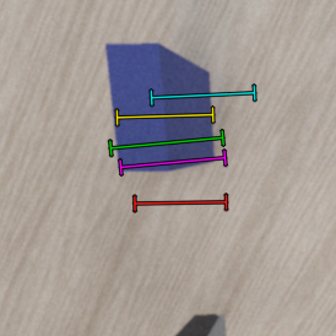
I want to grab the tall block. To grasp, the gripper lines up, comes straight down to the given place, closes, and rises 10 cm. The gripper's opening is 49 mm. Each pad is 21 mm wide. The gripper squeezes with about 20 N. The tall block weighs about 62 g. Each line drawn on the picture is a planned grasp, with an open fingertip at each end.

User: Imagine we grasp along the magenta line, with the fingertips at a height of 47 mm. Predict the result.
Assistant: It's held firmly, and lifts cleanly.
